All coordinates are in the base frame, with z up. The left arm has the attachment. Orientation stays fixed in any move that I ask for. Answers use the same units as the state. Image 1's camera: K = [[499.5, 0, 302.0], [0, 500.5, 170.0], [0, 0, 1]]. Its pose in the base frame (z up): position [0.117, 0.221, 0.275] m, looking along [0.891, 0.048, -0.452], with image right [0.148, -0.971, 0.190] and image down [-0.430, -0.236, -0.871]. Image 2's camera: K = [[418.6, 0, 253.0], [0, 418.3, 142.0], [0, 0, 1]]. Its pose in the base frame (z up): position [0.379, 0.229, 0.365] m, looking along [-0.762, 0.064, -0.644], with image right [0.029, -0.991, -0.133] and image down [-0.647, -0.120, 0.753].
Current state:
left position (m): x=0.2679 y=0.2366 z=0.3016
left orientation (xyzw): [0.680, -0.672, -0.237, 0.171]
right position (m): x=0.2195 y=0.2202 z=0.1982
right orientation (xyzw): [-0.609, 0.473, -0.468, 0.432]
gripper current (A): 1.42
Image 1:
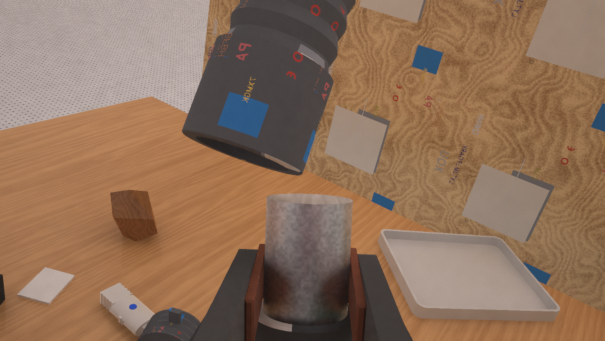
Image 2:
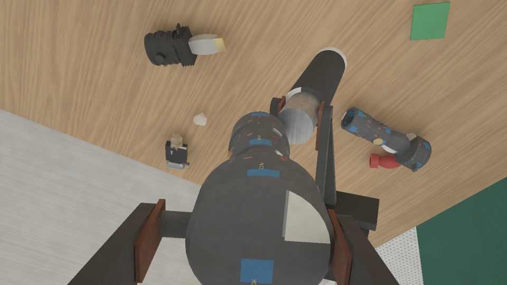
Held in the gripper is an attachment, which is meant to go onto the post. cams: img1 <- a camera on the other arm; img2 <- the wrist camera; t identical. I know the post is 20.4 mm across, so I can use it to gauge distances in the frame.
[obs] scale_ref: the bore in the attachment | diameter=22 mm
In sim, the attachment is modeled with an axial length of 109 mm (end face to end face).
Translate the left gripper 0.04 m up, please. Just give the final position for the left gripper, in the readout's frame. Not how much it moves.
x=0.2679 y=0.2366 z=0.3416
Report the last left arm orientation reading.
[0.680, -0.672, -0.237, 0.171]
